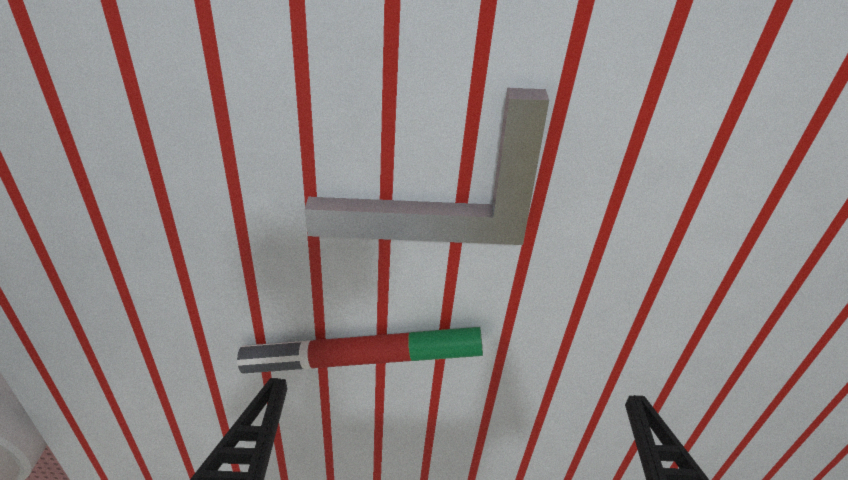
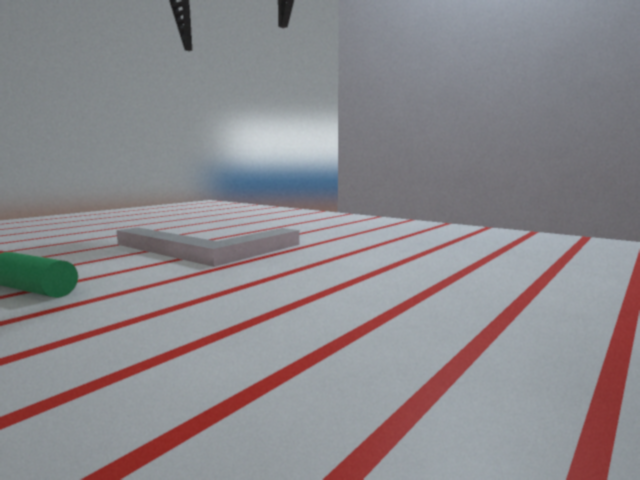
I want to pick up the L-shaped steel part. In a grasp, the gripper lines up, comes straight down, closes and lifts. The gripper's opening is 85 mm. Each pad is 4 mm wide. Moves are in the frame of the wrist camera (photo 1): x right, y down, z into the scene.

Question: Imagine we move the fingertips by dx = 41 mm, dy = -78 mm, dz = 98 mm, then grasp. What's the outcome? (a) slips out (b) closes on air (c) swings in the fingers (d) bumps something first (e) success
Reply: e

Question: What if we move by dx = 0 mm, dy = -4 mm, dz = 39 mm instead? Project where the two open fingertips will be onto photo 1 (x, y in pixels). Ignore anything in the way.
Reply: [316, 339] and [582, 352]

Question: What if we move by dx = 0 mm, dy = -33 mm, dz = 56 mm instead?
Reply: [325, 248] and [569, 260]
